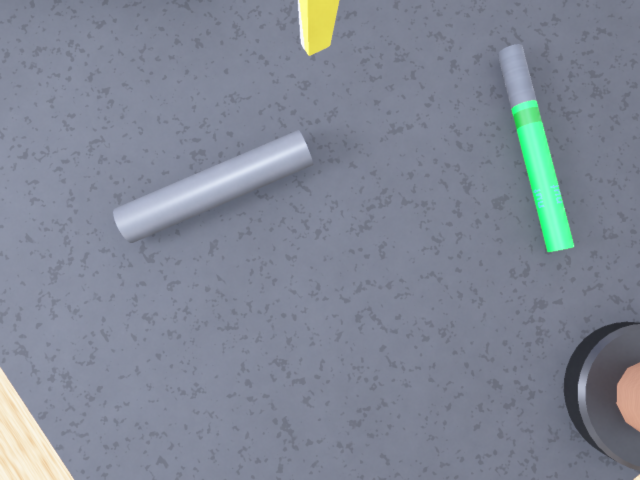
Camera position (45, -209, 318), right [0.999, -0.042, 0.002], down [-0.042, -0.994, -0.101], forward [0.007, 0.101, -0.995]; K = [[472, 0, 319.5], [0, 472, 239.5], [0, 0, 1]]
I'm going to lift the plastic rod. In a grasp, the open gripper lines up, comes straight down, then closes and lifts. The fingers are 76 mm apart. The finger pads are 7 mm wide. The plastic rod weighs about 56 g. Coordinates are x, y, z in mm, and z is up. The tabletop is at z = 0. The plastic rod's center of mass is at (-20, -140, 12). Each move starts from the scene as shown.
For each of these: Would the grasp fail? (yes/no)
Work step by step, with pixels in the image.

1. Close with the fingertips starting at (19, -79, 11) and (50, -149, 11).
Open fingertips: (272, 95) and (322, 195)
Their height above the table: 11 mm
Way in: clear.
The fingers overlap it by 14 mm from their tips.
Width at the pads: 24 mm
Once gripped, the pads press on it head-on.
Weight: about 56 g
Center of mass: (215, 186), 60 mm horizontally from the middle of where it's gripped
The pads can hold that.
Answer: no

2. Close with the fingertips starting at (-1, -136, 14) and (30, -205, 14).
Open fingertips: (243, 177) and (294, 282)
Their height above the table: 14 mm
Way in: a finger hits the plastic rod at (243, 168).
Answer: yes

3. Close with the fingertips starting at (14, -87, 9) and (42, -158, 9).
Open fingertips: (264, 108) and (310, 209)
Their height above the table: 9 mm
Way in: clear.
The fingers overlap it by 16 mm from their tips.
Width at the pads: 24 mm
Once gripped, the pads press on it head-on.
Weight: about 56 g
Center of mass: (215, 186), 51 mm horizontally from the middle of where it's gripped
The pads can hold that.
Answer: no

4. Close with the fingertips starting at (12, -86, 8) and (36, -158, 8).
Open fingertips: (262, 106) and (302, 210)
Their height above the table: 8 mm
Way in: clear.
The fingers overlap it by 17 mm from their tips.
Width at the pads: 24 mm
Once gripped, the pads press on it head-on.
Weight: about 56 g
Center of mass: (215, 186), 48 mm horizontally from the middle of where it's gripped
The pads can hold that.
Answer: no

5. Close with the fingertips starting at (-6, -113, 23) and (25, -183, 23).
Open fingertips: (233, 140) and (284, 246)
Their height above the table: 23 mm
Way in: clear.
The fingers overlap it by 2 mm from their tips.
They only catch its edge, so the first finger pushes it aside.
Answer: yes

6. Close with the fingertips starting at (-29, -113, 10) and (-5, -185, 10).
Open fingertips: (201, 147) and (240, 253)
Their height above the table: 10 mm
Way in: clear.
The fingers overlap it by 15 mm from their tips.
Width at the pads: 24 mm
Once gripped, the pads press on it head-on.
Weight: about 56 g
Center of mass: (215, 186), 1 mm horizontally from the middle of where it's gripped
The pads can hold that.
Answer: no
